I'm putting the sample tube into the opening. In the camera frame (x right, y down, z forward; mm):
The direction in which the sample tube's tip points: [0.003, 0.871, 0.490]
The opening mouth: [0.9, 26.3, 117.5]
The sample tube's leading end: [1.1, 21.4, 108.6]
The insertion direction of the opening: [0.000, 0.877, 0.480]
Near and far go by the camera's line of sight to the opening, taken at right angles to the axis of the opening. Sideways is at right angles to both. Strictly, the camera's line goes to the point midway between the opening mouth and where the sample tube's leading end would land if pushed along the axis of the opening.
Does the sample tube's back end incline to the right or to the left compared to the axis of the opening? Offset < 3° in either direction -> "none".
none
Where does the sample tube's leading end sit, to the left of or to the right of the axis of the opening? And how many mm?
right, 0.3 mm
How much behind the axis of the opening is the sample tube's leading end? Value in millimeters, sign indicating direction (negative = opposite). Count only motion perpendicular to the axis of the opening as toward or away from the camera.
-5.5
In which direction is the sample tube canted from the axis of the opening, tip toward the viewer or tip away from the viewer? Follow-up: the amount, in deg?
away, 1°
